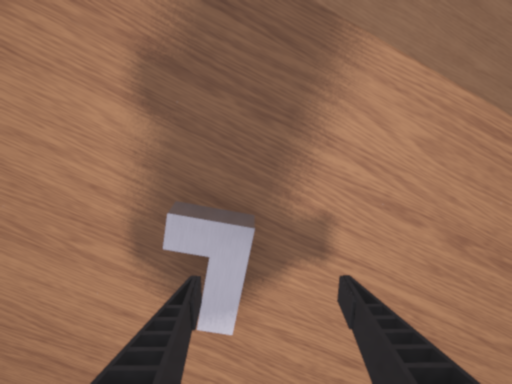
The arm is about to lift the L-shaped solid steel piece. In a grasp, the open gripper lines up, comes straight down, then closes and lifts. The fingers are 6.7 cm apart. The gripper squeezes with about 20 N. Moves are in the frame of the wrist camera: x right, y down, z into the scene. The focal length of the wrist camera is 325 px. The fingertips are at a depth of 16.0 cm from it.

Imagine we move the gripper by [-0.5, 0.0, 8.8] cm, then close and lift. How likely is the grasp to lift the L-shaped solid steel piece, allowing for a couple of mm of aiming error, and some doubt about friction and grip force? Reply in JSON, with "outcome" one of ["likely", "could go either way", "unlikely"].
{"outcome": "unlikely"}

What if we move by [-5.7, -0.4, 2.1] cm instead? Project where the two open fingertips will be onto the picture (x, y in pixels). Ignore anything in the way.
[105, 270] and [226, 269]

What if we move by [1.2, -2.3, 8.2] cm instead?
[236, 225] and [326, 224]

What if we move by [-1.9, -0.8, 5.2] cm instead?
[186, 252] and [289, 252]
